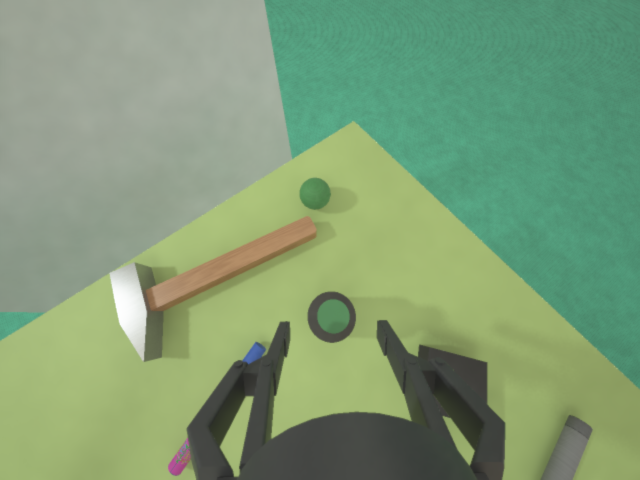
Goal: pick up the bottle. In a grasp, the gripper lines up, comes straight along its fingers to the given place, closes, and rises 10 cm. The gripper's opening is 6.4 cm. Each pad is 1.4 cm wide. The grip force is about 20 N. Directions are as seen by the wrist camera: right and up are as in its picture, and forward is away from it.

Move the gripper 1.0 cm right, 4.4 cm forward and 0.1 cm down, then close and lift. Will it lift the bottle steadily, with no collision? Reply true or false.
true

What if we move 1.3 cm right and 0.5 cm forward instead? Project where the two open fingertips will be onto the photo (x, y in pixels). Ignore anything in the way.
[307, 327] and [391, 326]

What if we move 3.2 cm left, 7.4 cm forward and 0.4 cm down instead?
[269, 306] and [329, 305]

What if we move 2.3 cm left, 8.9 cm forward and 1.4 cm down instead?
[280, 310] and [336, 310]

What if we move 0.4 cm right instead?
[296, 330] and [382, 328]

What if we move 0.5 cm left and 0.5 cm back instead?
[282, 332] and [370, 331]

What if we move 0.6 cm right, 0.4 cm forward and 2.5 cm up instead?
[298, 295] and [382, 293]

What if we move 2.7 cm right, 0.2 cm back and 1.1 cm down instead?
[327, 345] and [414, 344]

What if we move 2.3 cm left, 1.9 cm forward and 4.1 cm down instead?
[266, 370] and [343, 369]
